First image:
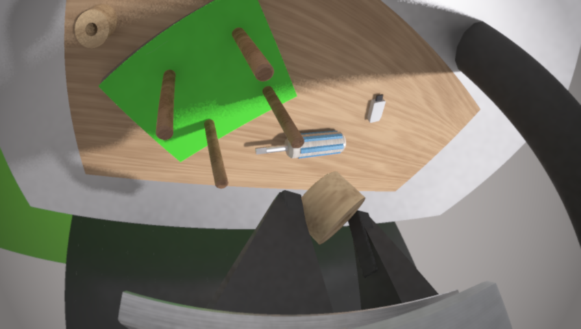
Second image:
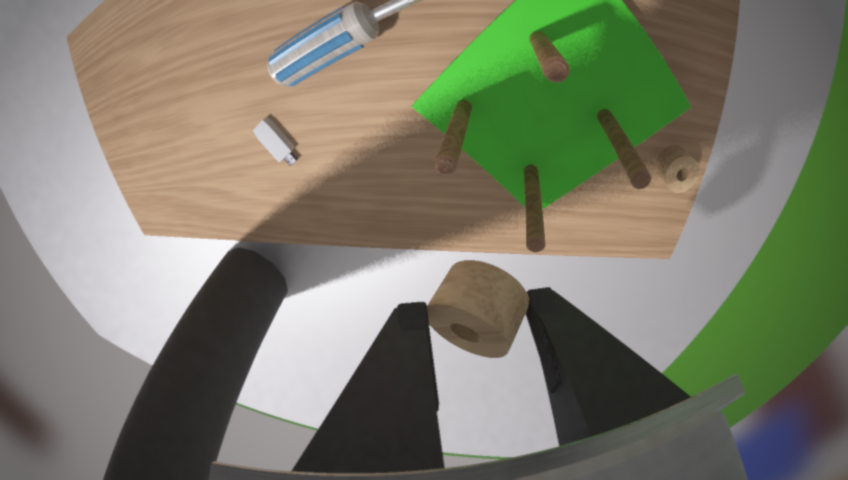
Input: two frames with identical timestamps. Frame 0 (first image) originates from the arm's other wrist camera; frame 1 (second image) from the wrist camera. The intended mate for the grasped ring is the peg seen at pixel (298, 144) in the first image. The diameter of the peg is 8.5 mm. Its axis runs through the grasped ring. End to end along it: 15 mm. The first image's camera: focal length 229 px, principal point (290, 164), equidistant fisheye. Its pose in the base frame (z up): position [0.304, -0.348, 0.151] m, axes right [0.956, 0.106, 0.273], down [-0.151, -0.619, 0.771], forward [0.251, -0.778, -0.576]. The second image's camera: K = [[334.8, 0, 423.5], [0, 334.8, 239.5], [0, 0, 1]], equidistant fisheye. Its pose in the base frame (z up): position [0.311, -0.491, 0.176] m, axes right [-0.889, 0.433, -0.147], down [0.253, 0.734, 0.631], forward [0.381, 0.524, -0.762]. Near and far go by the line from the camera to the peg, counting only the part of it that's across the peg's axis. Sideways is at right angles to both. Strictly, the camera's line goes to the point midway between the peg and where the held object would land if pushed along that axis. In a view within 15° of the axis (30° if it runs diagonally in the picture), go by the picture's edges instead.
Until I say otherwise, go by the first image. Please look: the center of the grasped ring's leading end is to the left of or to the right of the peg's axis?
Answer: Left

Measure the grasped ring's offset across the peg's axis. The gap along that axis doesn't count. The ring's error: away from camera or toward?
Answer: Toward the camera.

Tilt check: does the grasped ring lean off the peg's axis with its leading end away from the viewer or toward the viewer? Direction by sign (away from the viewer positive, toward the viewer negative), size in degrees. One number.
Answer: -10

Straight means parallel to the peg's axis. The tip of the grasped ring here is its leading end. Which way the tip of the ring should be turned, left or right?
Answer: It should be turned to the right.

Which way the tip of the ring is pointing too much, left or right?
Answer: It points too much to the left.
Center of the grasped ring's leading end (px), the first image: (316, 194)
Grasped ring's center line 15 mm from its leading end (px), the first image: (343, 221)
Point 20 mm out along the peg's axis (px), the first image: (313, 170)
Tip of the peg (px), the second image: (445, 166)
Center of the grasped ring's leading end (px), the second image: (488, 289)
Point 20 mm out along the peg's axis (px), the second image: (434, 199)
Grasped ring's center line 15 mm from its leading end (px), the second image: (465, 333)
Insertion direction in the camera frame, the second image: [0.21, -0.68, 0.70]
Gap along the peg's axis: 44.4 mm
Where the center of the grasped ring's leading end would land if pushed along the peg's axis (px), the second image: (496, 196)
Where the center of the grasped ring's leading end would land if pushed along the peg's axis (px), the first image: (278, 124)

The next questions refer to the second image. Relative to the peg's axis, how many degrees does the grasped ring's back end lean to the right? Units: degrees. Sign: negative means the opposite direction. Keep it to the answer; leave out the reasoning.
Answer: -17
